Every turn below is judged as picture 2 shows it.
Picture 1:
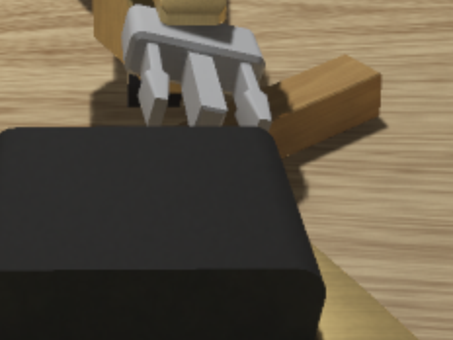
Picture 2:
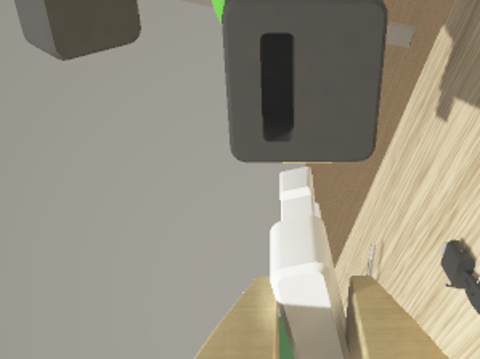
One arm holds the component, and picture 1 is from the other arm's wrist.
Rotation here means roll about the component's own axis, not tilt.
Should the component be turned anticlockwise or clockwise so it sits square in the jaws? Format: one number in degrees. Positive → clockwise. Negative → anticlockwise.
13
